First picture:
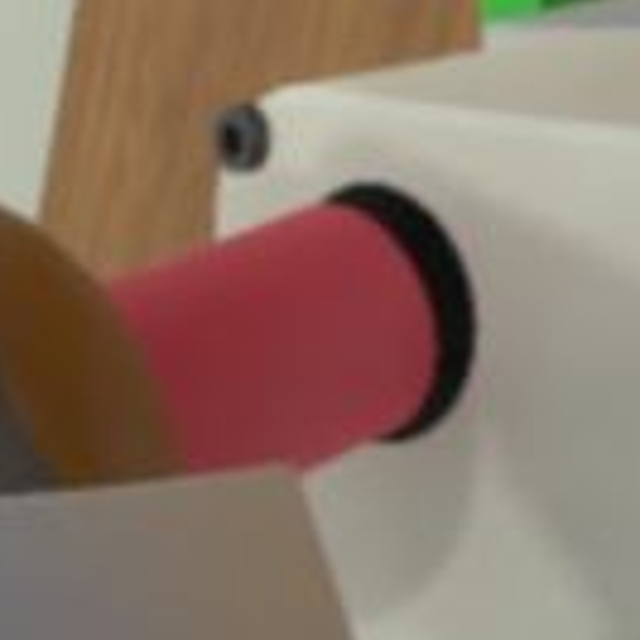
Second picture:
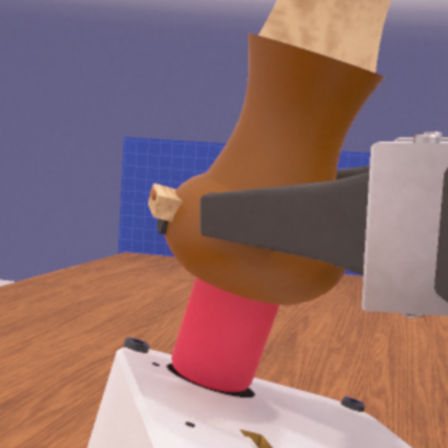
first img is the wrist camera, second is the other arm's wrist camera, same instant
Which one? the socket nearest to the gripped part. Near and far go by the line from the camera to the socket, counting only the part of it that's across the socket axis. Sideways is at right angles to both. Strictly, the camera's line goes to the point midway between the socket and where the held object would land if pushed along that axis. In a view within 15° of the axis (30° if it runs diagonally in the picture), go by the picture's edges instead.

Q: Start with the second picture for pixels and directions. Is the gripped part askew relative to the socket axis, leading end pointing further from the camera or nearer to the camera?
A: further

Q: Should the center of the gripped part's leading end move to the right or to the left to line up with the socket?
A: right
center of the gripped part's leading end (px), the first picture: [352, 315]
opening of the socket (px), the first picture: [372, 314]
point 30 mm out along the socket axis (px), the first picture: [47, 401]
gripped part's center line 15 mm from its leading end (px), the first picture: [195, 384]
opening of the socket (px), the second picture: [210, 379]
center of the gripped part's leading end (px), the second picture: [210, 372]
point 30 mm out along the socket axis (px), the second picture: [250, 262]
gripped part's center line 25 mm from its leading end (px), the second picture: [242, 277]
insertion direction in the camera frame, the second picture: [-0.31, 0.93, 0.19]
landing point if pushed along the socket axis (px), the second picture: [208, 379]
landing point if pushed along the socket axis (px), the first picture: [368, 310]
